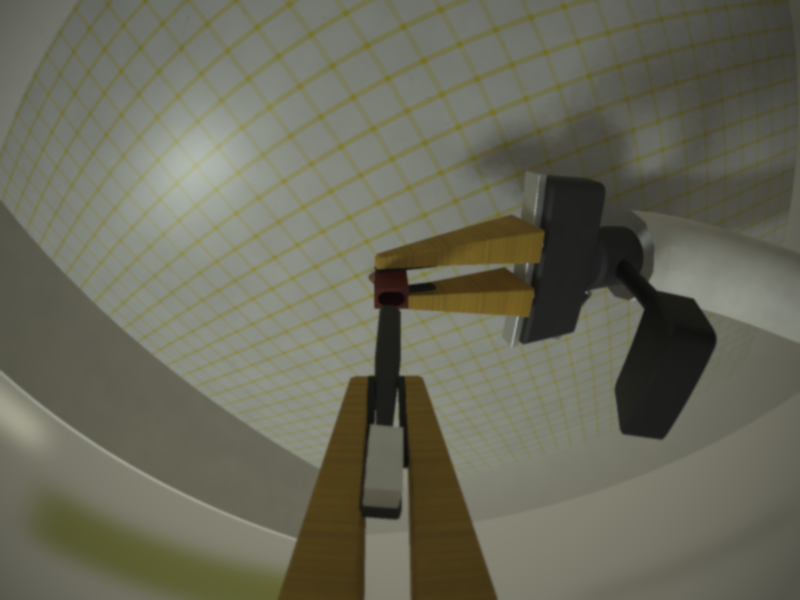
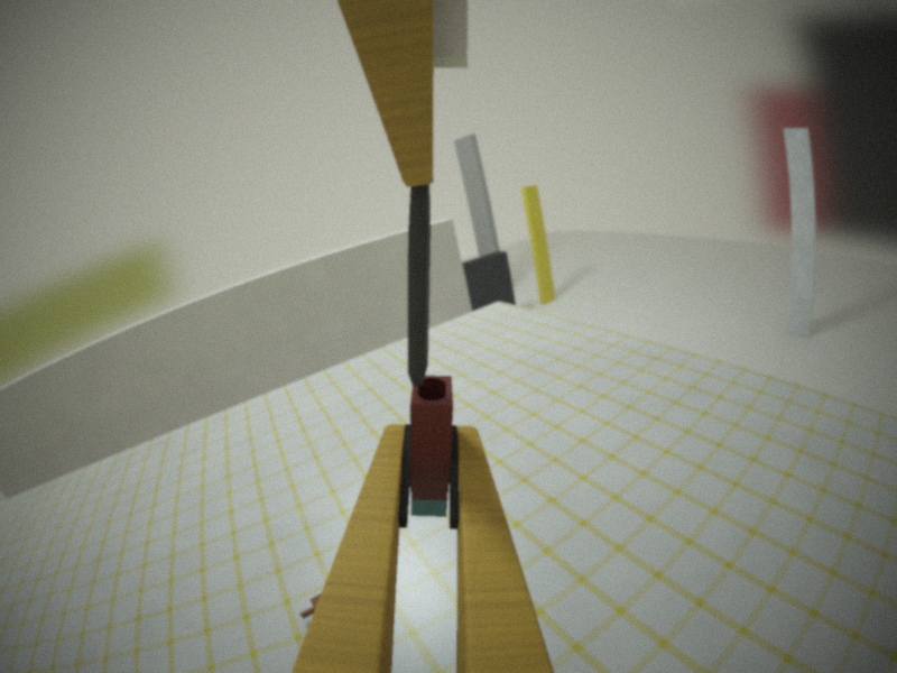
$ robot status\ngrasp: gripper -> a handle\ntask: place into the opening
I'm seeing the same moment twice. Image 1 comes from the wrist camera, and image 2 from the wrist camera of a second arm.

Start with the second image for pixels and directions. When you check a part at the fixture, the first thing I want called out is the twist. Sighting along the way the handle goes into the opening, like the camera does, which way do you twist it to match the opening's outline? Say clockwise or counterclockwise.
counterclockwise
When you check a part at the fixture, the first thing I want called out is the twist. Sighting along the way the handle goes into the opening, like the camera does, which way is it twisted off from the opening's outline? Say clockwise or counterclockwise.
clockwise
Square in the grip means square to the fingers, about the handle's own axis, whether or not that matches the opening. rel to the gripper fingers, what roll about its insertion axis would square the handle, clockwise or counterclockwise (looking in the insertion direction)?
counterclockwise
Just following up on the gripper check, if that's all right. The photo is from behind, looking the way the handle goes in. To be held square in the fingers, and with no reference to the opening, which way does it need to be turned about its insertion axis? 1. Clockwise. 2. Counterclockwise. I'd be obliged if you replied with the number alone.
2
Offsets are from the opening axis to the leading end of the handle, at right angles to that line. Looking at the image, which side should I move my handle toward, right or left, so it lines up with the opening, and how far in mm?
Right, 4.1 mm
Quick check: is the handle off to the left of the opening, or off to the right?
It's off to the left.
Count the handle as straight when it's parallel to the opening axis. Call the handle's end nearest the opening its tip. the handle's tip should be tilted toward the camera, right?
no
